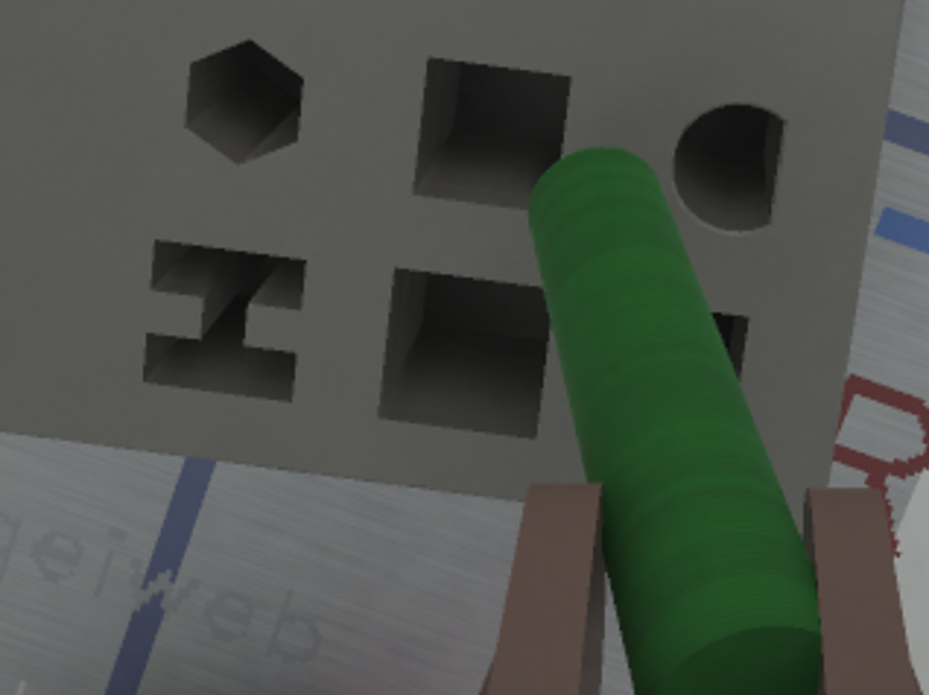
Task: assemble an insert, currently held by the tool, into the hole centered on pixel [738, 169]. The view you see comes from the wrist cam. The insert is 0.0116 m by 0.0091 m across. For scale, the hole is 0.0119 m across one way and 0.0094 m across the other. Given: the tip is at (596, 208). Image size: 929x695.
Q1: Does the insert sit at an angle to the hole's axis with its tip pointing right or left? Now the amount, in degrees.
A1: 14.4 deg left
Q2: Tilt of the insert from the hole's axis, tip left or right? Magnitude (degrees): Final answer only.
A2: 14.4 deg left
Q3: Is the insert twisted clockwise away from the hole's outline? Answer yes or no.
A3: Yes
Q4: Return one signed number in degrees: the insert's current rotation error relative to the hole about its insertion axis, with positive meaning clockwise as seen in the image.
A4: 16.2
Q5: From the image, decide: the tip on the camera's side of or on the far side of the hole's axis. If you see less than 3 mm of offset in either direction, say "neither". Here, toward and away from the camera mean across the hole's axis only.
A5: neither
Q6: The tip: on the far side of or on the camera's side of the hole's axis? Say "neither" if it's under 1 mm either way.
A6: far side
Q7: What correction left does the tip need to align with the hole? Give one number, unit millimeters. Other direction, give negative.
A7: -12
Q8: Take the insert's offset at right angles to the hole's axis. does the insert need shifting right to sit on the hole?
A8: yes
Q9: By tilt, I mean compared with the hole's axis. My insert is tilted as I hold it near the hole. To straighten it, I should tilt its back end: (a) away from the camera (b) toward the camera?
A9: b
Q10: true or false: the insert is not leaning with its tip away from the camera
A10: true
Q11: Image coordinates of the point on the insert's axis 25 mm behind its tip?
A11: (652, 388)
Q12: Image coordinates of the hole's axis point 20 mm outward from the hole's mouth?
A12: (740, 249)
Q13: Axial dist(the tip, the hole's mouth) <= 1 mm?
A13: no
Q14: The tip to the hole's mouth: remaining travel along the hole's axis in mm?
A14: 10 mm
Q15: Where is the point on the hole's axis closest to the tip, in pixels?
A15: (739, 206)
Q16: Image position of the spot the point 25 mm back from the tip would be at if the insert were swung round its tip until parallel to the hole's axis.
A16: (566, 332)
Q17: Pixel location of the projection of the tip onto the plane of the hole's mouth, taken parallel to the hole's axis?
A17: (605, 171)
